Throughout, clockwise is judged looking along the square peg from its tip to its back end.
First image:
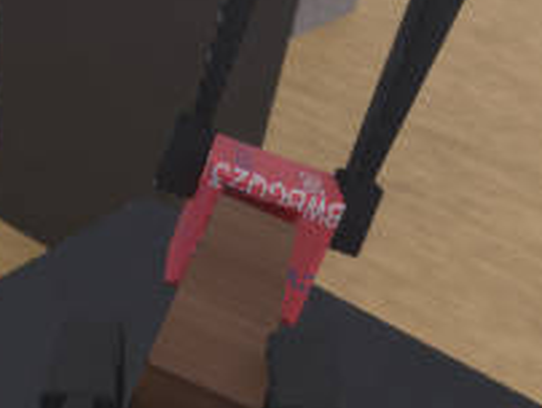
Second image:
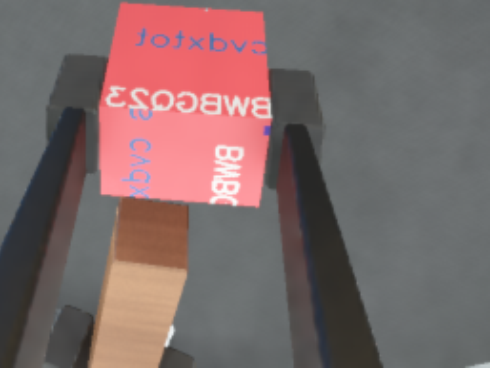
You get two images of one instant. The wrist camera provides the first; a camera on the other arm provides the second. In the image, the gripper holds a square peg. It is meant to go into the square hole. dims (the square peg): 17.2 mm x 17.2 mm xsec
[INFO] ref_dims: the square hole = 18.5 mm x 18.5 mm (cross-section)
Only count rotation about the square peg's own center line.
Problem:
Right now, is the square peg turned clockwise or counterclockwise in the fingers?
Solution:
Counterclockwise
